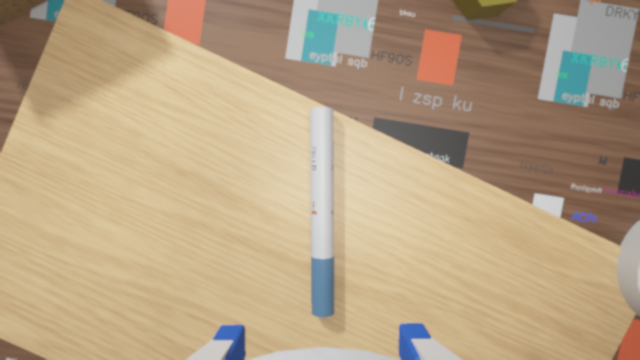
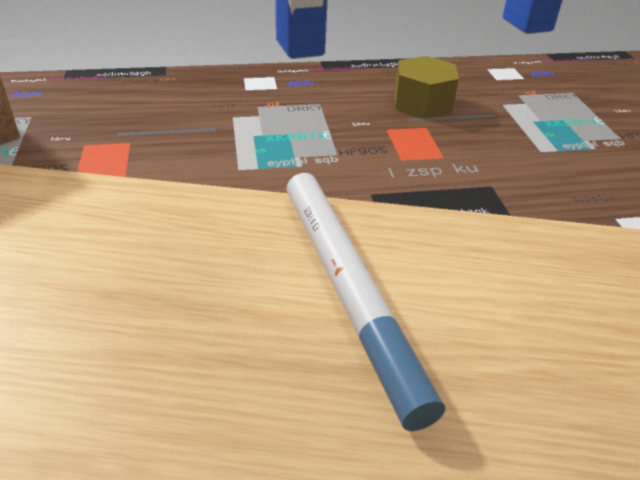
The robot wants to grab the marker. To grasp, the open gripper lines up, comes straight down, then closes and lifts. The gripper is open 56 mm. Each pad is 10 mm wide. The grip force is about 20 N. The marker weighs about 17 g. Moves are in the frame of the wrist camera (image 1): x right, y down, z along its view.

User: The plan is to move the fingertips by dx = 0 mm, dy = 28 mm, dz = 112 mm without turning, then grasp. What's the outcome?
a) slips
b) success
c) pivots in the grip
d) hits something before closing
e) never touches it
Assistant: a

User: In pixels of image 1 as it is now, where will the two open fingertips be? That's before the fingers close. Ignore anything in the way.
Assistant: (280, 308) and (363, 308)

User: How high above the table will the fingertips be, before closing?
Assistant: 14 mm
